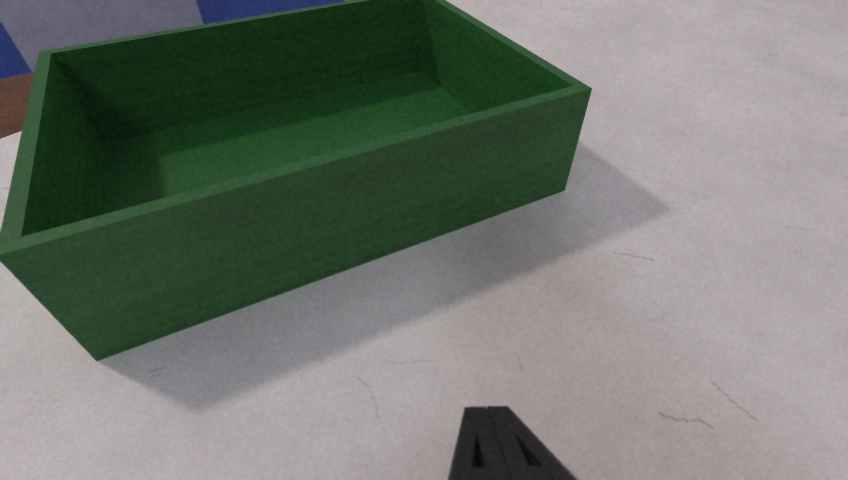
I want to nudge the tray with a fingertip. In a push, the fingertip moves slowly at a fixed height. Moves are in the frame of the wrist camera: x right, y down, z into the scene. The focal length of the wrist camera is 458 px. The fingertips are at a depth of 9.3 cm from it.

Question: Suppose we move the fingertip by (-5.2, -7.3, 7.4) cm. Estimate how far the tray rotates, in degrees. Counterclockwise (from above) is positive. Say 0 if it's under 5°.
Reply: 0

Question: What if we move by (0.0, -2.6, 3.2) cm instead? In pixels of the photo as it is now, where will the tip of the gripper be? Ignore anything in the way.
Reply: (470, 282)

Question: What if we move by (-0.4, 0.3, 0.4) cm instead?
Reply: (462, 429)

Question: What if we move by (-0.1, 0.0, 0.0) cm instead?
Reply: (480, 423)

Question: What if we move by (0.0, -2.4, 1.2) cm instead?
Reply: (479, 298)

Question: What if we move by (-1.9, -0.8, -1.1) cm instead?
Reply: (389, 403)
